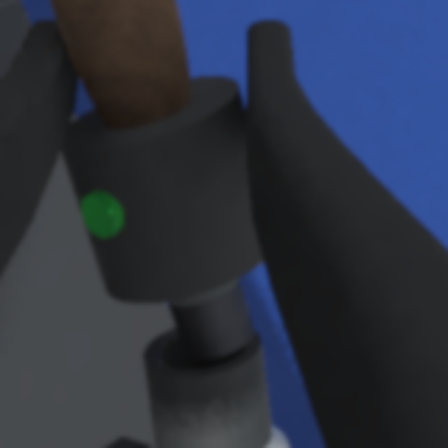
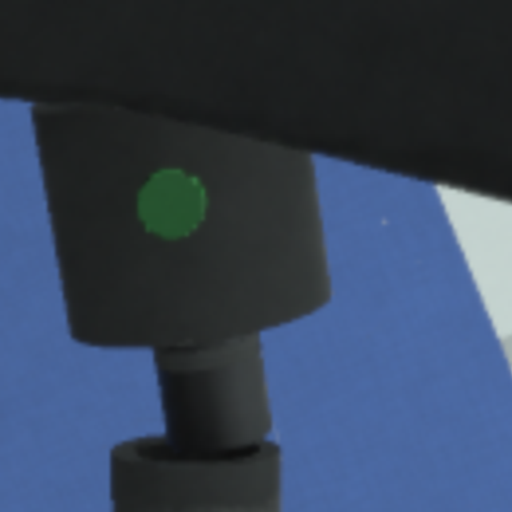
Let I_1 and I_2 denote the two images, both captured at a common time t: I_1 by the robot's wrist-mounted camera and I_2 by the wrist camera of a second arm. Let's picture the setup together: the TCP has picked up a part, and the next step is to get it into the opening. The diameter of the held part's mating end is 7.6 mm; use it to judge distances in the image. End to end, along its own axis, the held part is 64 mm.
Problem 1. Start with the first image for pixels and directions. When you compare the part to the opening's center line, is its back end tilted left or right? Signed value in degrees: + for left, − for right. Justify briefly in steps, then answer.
Tip at (219, 341)
30 mm back along its center line: (134, 65)
If it were straight, that would be at (183, 57)
The difference has a component of 50.2 px left
At about 10.25 px/mm, that's 50.2 / 10.25 = 4.9 mm
Its back end leans asin(4.9 / 30) = 9° that way, so its tip points right
Answer: 9

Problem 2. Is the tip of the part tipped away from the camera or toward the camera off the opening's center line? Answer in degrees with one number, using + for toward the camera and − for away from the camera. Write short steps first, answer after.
If it were straight, the part would be seen about 64° from end-on
It's seen about 66° from end-on
Its back end leans 66 - 64 = 2° away from the camera, so its tip points toward the camera
Answer: 2
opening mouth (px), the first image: (202, 347)
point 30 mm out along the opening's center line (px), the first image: (166, 64)
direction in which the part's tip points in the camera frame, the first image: [0.27, 0.95, 0.17]
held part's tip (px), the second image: (220, 436)
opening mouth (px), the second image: (195, 449)
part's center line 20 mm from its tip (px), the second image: (177, 160)
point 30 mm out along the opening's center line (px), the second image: (190, 19)
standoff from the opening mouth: 0.7 mm
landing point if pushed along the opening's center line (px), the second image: (220, 447)
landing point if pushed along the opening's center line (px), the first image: (220, 347)

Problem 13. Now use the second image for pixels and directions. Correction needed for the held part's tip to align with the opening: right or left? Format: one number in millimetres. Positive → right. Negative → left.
-1.8

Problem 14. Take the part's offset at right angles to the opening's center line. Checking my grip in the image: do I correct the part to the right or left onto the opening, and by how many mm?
Left, 1.8 mm
